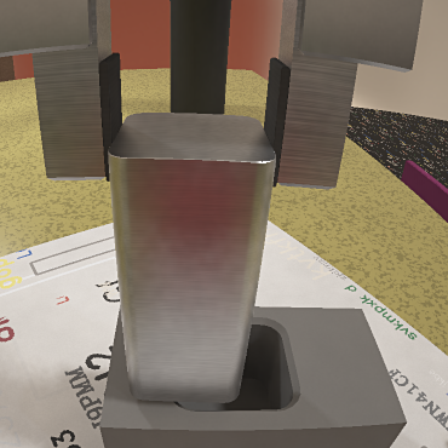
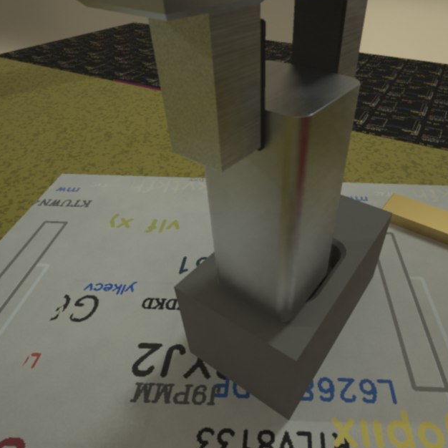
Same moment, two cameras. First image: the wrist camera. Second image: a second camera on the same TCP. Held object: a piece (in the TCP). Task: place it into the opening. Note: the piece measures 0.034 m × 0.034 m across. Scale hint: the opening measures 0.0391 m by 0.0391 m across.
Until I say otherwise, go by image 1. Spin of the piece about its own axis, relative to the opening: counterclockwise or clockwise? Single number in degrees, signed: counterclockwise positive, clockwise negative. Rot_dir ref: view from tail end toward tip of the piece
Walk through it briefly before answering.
Across its tip, its midline runs from [133, 358] to [237, 361]
Matched to the opening, that would run from [133, 359] to [237, 361]
So it's rolled about 1° clockwise
So: -1
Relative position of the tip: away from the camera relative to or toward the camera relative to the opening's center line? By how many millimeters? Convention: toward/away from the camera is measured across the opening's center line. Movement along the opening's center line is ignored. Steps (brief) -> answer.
Image 1: tip at [185, 360], opening at [232, 359]
Image 2: tip at [273, 276], opening at [287, 254]
Let g be the gap along the axis, d the offset away from image 1's camera, and s the offset to the right in image 1
s ≈ -15.5 mm
In image 1 it looks -2.5 mm out along the axis: 0.68 g + 0.73 d + 0.06 s = -2.5
In image 2 it looks -5.2 mm across the axis (right is positive): -0.82 d + 0.57 s = -5.2
Solving: g = 2.5 mm, d = -4.4 mm
So: toward, 4.4 mm
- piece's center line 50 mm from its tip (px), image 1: [189, 226]
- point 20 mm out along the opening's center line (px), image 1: [238, 315]
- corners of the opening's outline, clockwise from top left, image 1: [175, 319], [279, 321], [298, 405], [172, 405]
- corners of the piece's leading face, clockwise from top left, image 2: [212, 283], [263, 236], [330, 269], [286, 327]
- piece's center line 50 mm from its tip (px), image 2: [276, 166]
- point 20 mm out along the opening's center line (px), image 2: [290, 218]
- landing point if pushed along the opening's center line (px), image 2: [273, 280]
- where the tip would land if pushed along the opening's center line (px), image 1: [185, 365]
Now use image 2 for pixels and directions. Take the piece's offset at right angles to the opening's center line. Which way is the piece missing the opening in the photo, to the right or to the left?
It's missing it to the left.
